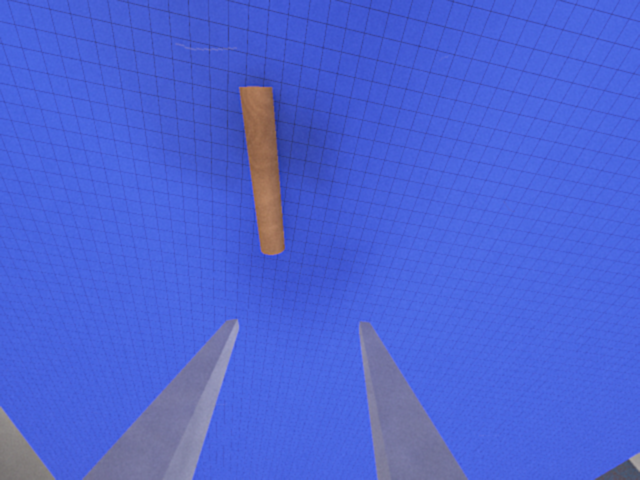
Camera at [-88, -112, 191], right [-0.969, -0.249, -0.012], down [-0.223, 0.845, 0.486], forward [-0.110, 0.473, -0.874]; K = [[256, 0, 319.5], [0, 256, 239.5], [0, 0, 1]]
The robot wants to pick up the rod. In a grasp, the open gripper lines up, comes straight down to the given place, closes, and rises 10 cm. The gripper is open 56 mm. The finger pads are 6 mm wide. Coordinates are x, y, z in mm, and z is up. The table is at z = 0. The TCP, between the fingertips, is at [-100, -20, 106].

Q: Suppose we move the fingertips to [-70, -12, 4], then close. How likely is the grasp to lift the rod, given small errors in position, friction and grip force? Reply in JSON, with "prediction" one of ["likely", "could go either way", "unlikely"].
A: {"prediction": "likely"}

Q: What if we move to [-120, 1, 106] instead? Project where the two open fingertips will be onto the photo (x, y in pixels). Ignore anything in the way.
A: [273, 359] and [383, 361]

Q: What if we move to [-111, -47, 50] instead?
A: [287, 225] and [378, 226]
